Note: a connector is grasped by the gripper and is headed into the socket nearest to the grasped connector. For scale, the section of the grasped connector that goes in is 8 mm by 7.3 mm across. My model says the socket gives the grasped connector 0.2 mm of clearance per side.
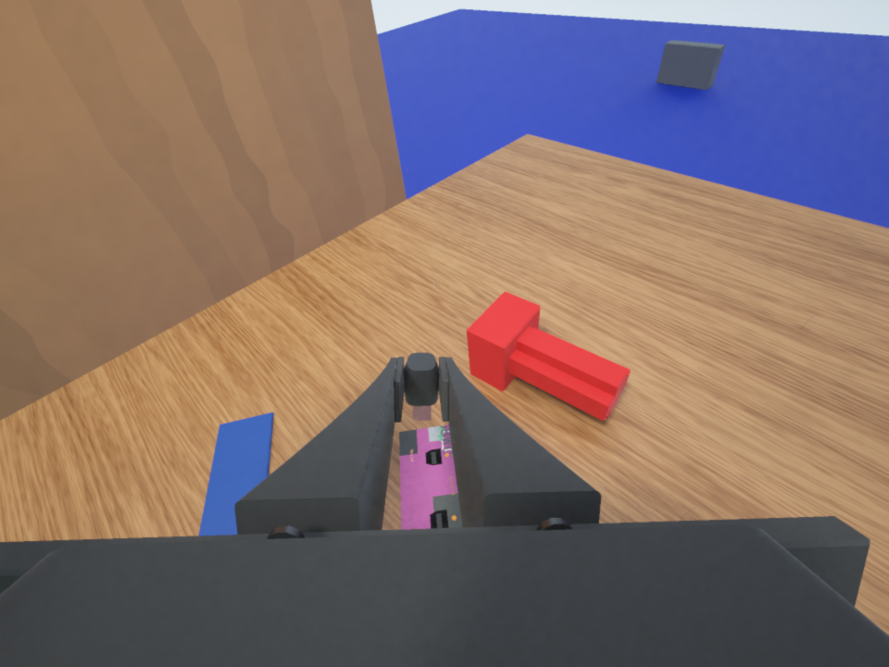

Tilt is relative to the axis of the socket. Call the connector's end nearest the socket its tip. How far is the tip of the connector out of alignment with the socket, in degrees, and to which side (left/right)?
7.7 degrees, left
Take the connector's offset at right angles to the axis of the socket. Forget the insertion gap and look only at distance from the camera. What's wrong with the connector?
Too close to the camera.
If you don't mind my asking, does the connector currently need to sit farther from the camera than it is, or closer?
farther
